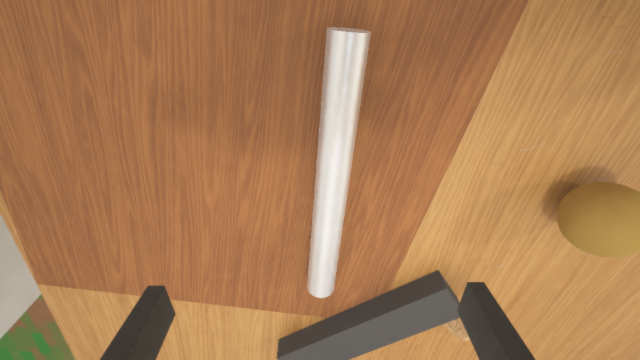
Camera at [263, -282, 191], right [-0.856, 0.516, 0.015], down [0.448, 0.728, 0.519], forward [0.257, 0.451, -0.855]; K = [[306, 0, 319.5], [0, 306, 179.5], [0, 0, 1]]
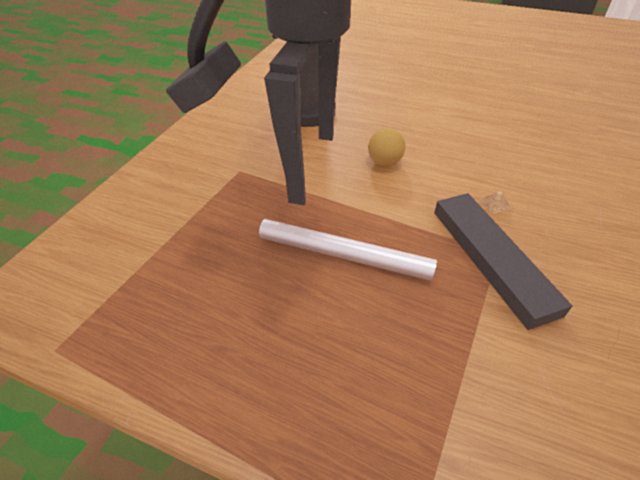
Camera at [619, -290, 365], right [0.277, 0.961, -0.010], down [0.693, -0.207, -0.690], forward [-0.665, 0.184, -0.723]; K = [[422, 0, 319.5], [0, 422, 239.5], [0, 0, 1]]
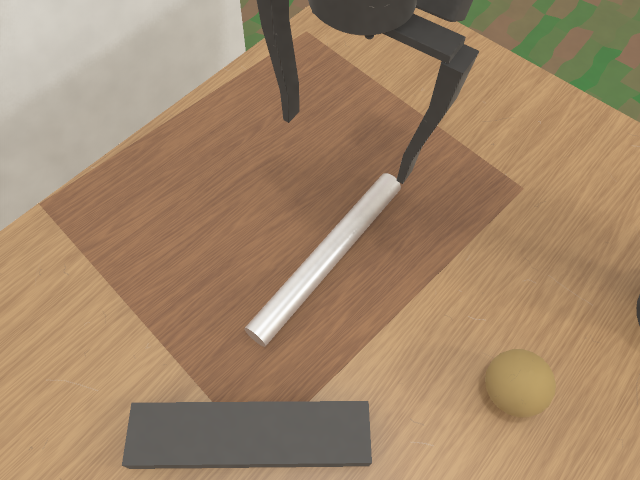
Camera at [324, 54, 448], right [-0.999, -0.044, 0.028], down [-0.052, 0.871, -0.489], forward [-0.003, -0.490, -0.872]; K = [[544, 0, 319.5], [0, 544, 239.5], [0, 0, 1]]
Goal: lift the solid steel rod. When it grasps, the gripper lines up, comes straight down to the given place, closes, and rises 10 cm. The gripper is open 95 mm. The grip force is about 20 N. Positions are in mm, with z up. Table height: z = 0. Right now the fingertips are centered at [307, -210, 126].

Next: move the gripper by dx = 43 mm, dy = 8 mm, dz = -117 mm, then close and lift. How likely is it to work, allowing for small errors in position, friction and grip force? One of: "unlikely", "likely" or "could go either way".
unlikely

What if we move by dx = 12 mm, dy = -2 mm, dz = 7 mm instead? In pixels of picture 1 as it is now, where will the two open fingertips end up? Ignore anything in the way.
[130, 329] and [432, 325]

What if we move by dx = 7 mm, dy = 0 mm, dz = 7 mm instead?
[144, 329] and [449, 325]
